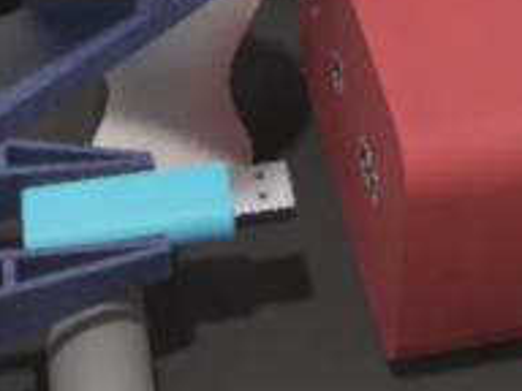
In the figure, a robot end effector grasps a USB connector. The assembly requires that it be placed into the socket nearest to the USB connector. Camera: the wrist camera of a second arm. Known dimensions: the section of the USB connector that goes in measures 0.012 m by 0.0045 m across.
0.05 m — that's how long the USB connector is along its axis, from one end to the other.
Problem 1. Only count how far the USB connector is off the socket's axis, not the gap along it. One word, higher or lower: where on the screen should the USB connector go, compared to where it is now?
higher

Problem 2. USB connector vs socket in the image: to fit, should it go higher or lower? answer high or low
high
